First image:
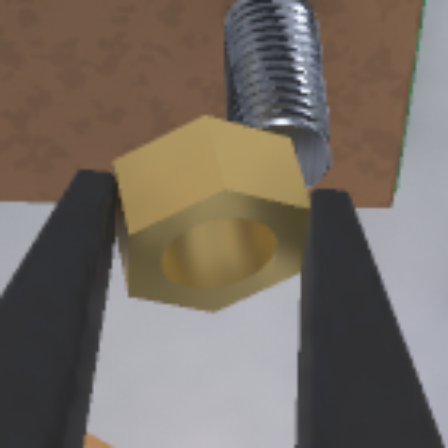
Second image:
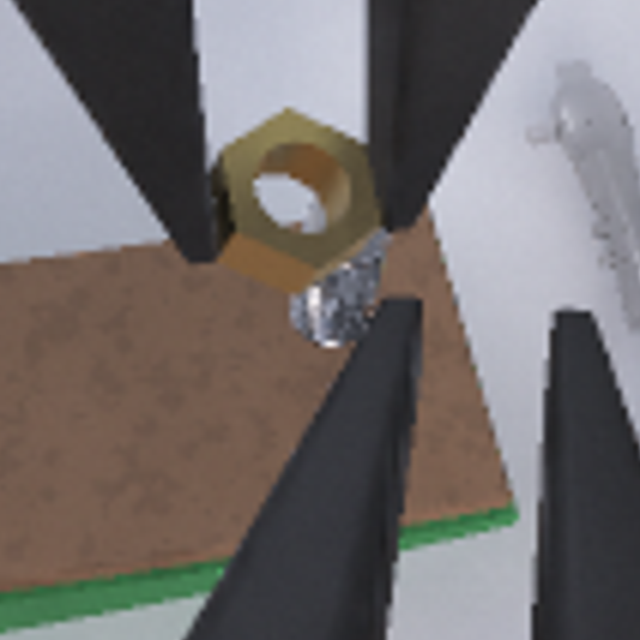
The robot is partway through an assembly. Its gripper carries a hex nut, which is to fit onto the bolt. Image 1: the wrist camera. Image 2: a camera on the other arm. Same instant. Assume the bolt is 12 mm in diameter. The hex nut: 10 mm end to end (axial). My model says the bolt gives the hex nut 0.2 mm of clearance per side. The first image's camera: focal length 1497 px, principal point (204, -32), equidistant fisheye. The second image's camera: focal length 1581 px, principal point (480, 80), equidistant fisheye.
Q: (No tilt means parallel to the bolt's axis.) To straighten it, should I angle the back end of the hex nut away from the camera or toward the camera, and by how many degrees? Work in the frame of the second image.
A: Away from the camera, 4 degrees
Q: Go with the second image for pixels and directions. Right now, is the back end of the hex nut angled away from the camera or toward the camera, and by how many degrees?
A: Toward the camera, 4 degrees
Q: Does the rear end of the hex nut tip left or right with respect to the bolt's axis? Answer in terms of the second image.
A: right
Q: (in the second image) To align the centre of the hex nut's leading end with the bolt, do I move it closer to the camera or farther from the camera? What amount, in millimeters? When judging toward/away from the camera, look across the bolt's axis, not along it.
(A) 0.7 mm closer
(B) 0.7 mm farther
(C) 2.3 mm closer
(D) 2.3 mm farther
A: D
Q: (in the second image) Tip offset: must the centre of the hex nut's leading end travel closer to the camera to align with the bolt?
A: no
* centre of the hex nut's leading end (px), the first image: (200, 180)
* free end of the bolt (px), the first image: (279, 160)
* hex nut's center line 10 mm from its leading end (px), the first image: (218, 252)
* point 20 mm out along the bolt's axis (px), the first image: (288, 293)
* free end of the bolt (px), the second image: (345, 227)
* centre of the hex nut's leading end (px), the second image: (280, 218)
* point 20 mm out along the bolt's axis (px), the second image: (360, 146)
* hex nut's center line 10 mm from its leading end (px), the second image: (302, 187)
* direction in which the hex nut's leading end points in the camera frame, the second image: [-0.38, 0.47, 0.80]
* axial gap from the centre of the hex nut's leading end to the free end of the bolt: 3.9 mm
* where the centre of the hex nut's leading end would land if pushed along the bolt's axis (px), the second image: (278, 233)
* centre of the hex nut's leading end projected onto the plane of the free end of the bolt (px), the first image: (199, 155)
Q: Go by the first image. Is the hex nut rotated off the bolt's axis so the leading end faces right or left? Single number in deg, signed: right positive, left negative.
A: -11
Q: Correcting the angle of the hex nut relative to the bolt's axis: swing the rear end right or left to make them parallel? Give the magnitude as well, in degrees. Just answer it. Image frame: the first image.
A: left, 11°
